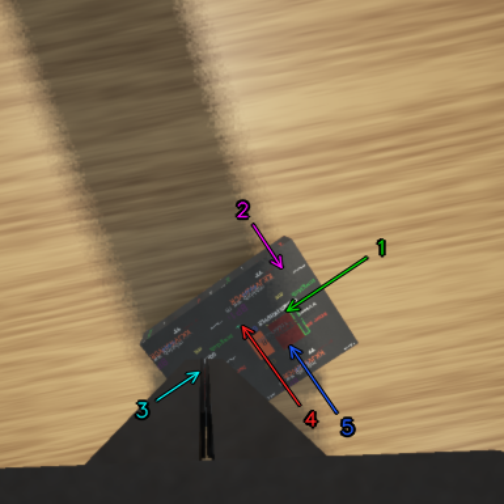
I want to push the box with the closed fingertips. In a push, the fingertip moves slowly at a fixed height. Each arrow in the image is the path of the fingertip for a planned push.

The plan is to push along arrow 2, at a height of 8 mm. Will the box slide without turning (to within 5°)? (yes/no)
no

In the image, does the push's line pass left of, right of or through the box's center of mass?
Right of it

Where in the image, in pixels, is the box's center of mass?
(248, 337)

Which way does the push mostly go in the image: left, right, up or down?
down
